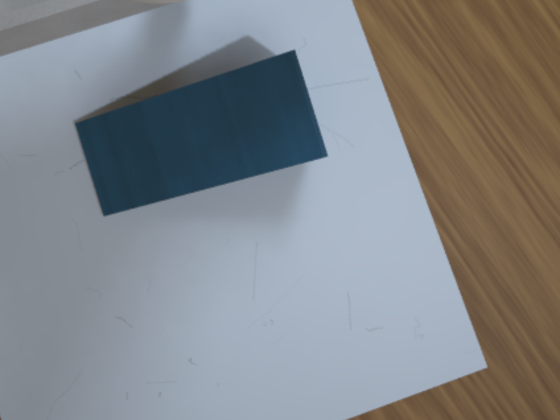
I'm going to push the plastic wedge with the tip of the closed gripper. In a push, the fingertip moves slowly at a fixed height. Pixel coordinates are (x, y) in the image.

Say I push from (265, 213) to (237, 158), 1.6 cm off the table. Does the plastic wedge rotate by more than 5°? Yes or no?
No
